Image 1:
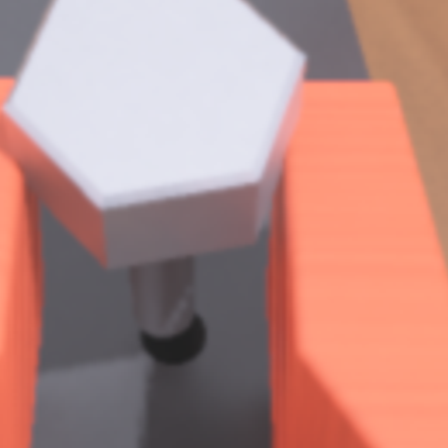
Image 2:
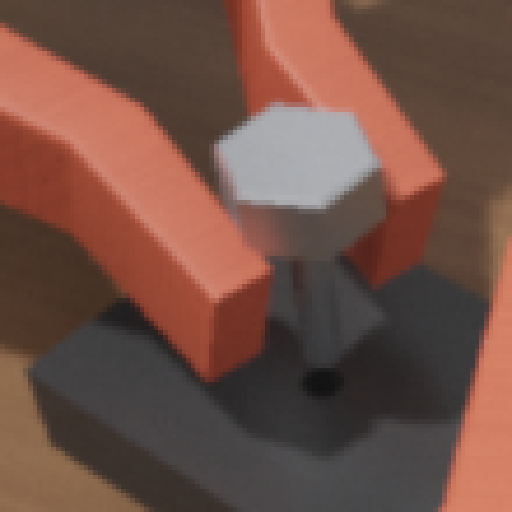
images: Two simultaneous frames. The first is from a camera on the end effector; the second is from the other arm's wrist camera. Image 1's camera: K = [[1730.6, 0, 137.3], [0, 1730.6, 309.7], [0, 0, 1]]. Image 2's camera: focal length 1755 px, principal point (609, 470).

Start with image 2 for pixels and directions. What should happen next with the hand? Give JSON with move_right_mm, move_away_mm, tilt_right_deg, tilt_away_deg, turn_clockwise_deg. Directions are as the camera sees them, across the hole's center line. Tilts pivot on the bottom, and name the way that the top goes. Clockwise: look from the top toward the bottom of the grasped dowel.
{"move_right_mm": -0.7, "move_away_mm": -0.4, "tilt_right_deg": -1, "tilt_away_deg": 0, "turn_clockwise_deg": 0}
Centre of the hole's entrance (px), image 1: (173, 334)
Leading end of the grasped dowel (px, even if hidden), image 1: (163, 310)
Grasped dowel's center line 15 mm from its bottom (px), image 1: (159, 206)
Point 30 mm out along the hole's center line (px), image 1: (176, 115)
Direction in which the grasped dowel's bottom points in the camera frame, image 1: [0.03, 0.45, 0.89]
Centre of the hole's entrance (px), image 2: (322, 382)
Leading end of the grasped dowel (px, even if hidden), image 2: (323, 355)
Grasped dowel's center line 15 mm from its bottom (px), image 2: (310, 258)
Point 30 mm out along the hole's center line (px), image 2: (289, 184)
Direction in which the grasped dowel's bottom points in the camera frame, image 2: [-0.03, 0.65, 0.76]
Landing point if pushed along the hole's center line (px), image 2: (327, 379)
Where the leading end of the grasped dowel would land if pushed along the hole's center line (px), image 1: (163, 334)
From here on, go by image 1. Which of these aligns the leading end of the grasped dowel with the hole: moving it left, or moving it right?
Right
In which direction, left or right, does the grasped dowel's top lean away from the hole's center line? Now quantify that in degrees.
Left, 1°
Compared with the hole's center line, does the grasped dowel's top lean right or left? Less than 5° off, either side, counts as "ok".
ok
